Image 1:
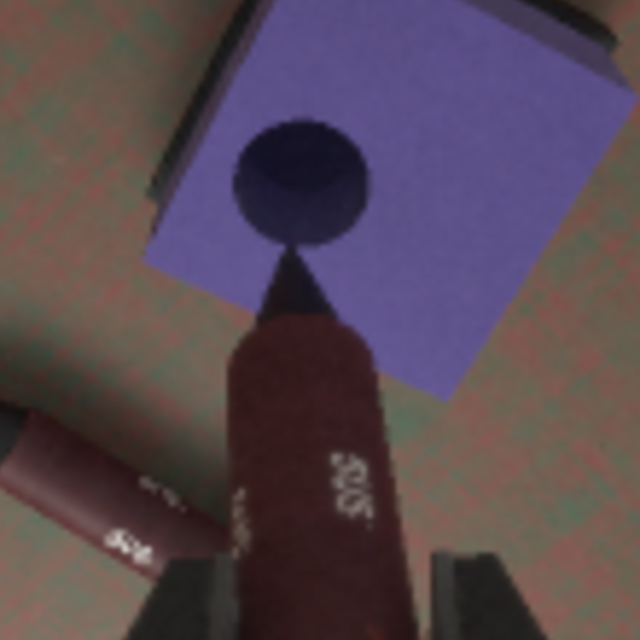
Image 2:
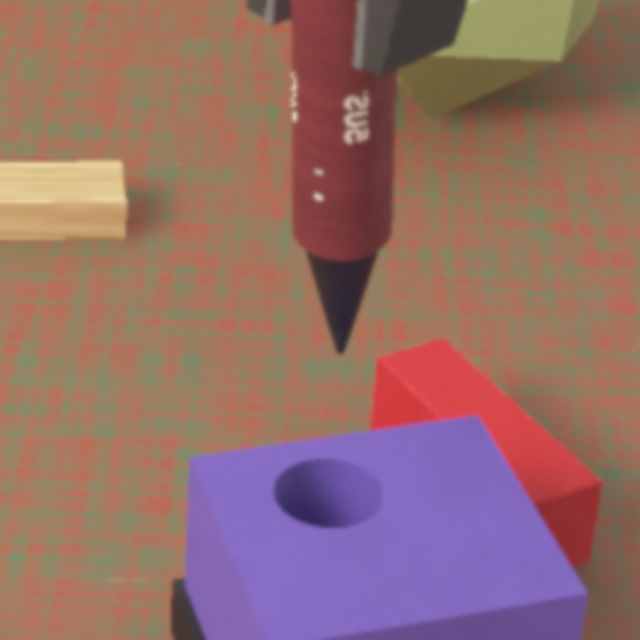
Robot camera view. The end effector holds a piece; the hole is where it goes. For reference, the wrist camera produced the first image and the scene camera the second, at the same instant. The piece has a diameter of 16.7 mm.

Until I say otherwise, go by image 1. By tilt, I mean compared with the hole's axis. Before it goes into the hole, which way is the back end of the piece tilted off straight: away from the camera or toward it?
The back end is tilted 8° away from the camera.
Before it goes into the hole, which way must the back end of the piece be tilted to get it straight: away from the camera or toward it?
The back end must be tilted 8° toward the camera.
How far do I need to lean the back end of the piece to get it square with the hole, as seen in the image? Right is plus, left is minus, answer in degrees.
-4°
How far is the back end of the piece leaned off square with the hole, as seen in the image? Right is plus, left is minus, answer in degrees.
4°
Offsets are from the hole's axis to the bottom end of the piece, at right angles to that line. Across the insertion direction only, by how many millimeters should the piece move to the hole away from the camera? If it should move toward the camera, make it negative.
+1.5 mm
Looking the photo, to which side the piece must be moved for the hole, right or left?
Right
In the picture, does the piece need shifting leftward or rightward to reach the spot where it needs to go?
It needs shifting rightward.
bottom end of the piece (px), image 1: (289, 251)
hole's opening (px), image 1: (301, 184)
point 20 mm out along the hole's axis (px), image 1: (299, 234)
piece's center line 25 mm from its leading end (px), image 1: (300, 361)
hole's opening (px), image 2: (328, 492)
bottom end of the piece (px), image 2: (340, 350)
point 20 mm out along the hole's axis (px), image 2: (335, 402)
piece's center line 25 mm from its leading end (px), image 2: (342, 241)
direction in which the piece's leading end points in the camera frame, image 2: [0.00, 0.78, 0.62]
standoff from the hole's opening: 29.6 mm
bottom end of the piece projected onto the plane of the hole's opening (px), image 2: (330, 486)
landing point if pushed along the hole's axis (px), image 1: (294, 174)
